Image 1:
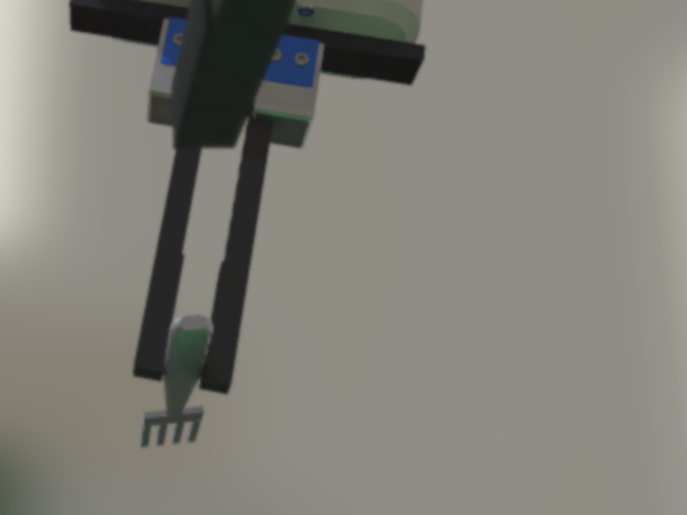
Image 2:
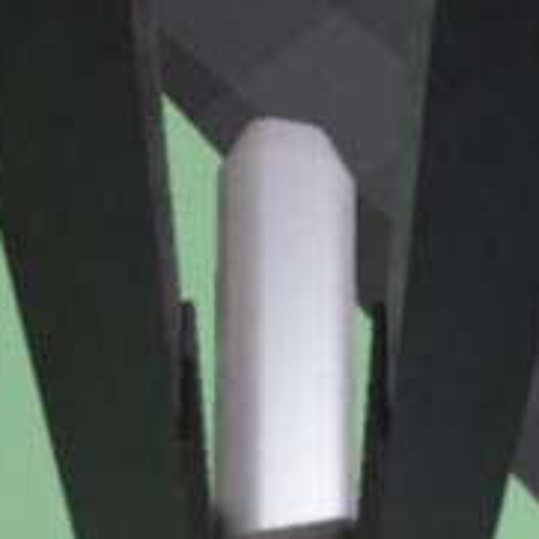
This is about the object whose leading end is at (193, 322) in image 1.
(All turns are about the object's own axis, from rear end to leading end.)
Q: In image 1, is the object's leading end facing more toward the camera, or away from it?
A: toward

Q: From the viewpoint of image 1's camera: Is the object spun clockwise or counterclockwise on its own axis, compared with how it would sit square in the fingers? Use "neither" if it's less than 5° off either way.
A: counterclockwise

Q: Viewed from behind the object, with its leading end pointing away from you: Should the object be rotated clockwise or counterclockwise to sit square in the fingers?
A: counterclockwise
